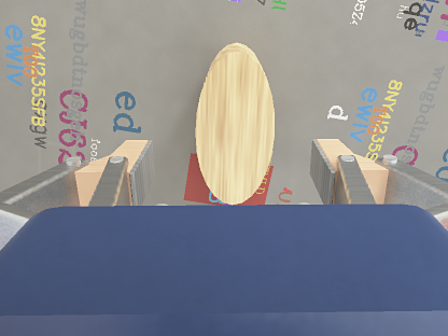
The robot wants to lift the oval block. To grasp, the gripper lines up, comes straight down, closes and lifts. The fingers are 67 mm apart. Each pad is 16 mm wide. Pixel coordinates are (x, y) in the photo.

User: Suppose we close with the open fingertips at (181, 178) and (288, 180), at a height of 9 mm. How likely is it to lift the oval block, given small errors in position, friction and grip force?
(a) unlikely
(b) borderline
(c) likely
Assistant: b
